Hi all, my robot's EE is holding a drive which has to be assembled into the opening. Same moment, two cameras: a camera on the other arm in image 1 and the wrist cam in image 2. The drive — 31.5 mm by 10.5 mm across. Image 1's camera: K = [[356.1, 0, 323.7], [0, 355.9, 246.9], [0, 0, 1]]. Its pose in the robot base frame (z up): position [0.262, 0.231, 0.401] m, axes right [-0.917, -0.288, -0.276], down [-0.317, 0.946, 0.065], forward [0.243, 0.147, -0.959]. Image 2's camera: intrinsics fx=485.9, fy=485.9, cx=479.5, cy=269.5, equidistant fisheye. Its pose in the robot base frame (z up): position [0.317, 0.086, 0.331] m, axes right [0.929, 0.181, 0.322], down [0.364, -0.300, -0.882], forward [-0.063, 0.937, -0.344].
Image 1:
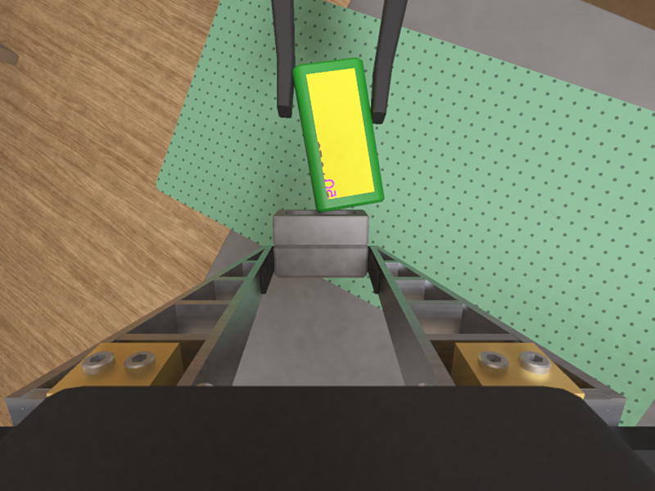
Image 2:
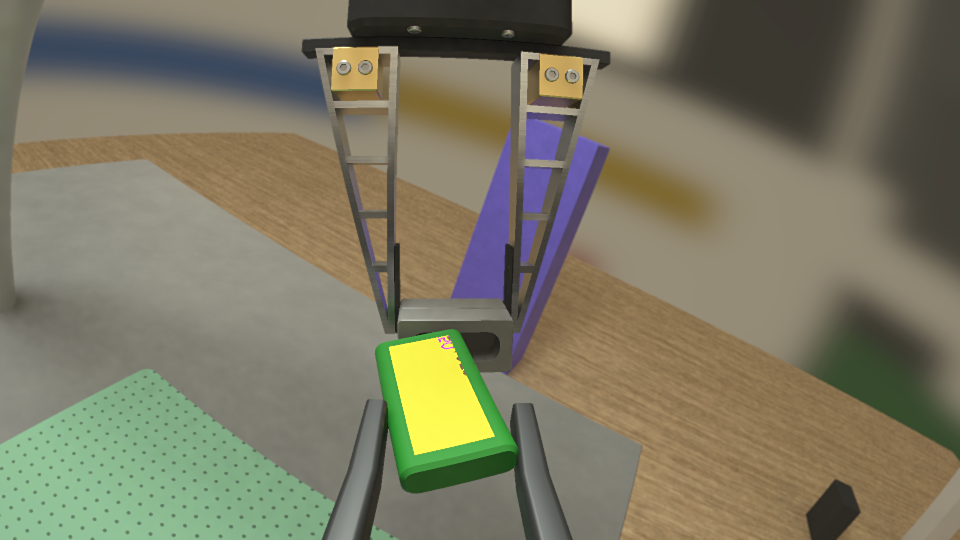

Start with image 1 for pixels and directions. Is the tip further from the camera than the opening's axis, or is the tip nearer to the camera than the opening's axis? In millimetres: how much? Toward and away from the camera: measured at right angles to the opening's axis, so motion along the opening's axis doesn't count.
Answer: nearer, 1.0 mm
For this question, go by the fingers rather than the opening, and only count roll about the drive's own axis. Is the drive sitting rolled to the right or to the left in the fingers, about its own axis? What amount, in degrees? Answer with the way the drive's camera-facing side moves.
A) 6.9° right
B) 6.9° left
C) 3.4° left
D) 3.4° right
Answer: A
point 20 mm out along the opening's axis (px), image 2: (459, 370)
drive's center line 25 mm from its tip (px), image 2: (431, 387)
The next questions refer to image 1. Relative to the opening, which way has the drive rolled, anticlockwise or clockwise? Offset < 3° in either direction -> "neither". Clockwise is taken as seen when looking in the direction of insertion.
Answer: anticlockwise
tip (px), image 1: (350, 207)
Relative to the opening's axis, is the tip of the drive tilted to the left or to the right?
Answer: right
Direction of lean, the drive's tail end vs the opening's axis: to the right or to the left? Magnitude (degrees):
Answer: left, 10.2°
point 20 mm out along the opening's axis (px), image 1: (320, 168)
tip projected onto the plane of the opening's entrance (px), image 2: (418, 343)
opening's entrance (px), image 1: (320, 212)
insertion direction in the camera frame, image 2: [-0.11, -0.23, 0.97]
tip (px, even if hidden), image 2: (418, 346)
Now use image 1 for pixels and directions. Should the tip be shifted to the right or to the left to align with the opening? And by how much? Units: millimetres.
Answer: left, 13.6 mm
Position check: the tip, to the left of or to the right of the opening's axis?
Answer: right
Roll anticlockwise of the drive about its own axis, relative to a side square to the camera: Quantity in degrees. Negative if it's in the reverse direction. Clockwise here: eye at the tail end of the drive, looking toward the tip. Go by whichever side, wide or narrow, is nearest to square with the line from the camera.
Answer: 11.5
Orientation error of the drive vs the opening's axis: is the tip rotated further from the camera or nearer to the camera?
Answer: nearer
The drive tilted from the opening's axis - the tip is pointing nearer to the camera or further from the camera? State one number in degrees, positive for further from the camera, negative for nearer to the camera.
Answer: -9.1
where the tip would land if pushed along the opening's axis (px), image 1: (350, 213)
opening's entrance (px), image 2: (455, 347)
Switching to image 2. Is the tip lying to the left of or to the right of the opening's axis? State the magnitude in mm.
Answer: left, 13.4 mm
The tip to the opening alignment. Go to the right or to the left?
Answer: right
